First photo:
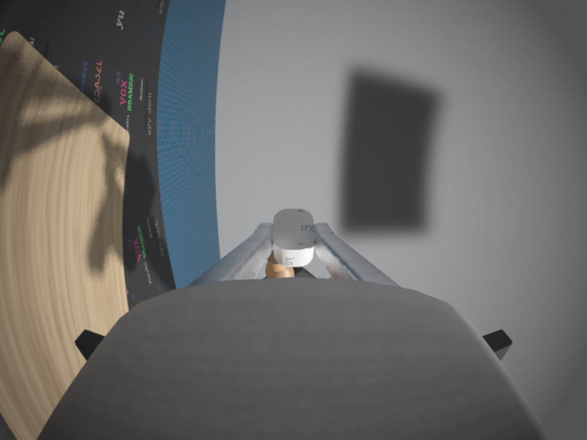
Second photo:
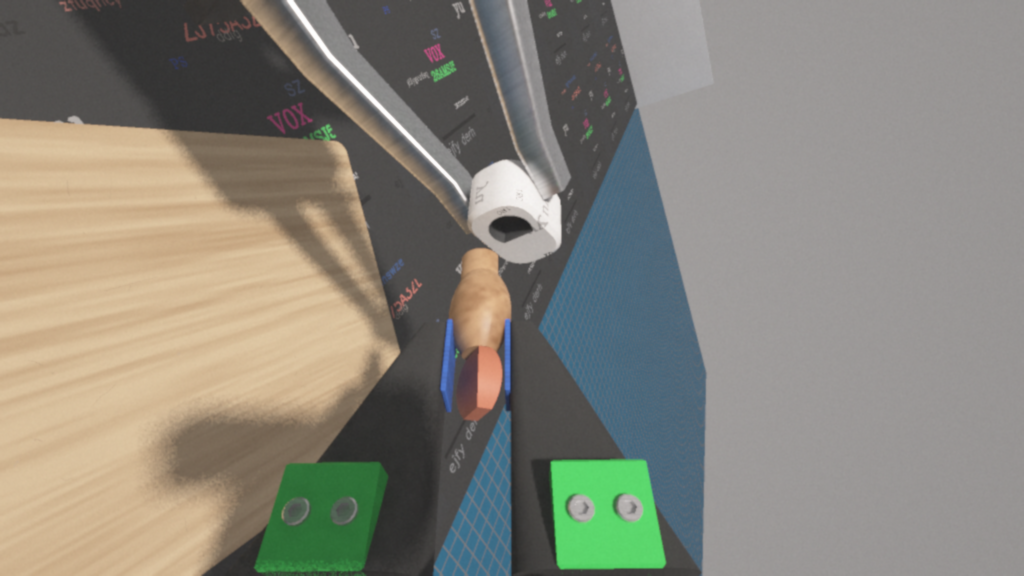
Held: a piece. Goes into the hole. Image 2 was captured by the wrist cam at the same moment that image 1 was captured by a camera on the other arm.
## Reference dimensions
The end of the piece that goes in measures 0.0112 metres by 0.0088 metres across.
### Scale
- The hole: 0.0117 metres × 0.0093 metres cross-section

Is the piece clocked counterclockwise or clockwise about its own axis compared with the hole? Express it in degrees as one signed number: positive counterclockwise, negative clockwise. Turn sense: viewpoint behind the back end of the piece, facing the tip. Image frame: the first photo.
29.3
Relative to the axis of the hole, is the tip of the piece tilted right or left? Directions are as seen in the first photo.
Left
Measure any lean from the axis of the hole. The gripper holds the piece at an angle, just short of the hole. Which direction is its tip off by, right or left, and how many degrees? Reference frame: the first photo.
Left, 3.7 degrees
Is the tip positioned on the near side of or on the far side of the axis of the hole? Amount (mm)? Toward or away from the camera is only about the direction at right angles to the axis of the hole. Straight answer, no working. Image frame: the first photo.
Far side, 1 mm
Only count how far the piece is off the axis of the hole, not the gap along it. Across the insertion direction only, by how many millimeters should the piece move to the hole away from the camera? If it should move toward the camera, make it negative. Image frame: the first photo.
-1 mm
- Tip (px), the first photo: (276,256)
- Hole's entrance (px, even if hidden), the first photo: (294,251)
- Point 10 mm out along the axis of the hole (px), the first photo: (294,261)
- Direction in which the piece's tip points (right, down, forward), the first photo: [-0.07, -0.69, -0.72]
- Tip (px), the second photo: (481,259)
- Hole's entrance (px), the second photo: (510,230)
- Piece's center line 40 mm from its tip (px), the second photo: (477,390)
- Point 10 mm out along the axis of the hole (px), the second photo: (509,258)
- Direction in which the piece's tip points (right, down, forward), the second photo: [-0.02, -0.82, 0.57]
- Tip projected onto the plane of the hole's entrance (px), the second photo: (482,243)
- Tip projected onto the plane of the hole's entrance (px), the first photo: (275,250)
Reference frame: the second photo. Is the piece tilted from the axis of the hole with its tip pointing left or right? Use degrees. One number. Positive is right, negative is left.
-3.0
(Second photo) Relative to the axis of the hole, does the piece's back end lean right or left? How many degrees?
Right, 3.0°
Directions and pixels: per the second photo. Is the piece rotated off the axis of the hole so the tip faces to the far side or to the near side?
Far side
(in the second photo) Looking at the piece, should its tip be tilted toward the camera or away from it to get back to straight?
toward
